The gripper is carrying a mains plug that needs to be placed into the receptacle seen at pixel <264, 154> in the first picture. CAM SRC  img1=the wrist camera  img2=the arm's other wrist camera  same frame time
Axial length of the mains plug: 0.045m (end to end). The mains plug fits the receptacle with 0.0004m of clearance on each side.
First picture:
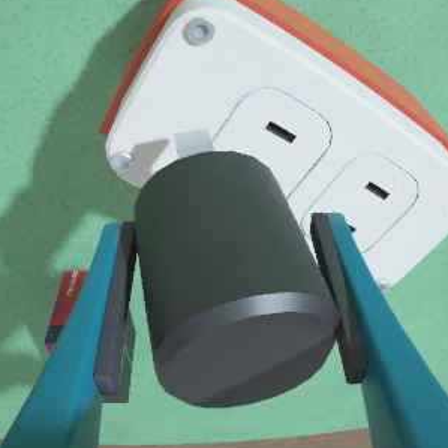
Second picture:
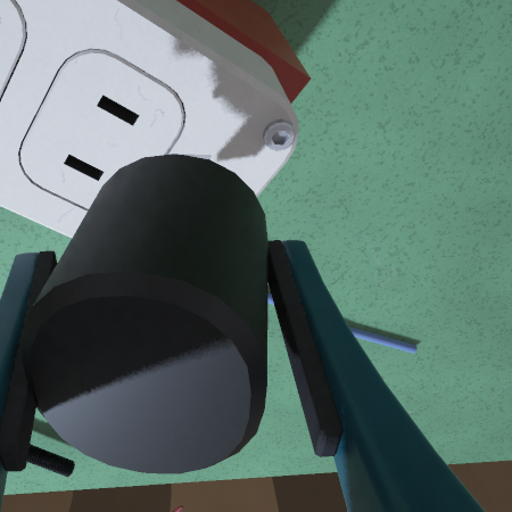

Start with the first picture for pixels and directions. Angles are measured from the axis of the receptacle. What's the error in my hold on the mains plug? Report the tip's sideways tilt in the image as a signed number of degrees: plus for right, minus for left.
-10°
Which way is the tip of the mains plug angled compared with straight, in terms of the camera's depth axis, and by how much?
Toward the camera, 7°
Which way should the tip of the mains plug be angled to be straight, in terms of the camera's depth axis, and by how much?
Away from the camera, 7°
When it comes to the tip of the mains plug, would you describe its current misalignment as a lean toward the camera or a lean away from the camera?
Toward
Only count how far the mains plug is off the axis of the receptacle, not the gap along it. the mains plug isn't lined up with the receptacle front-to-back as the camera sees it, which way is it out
forward, toward the camera
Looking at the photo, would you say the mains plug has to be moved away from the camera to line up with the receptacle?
Yes
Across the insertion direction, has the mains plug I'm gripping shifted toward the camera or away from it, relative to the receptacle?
It has shifted toward the camera.
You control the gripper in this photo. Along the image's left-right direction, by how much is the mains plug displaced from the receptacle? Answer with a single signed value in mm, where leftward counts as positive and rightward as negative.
+14.8 mm
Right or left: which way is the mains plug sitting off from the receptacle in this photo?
left
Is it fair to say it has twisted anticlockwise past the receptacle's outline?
Yes
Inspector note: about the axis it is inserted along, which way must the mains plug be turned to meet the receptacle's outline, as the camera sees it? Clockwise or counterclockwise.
clockwise
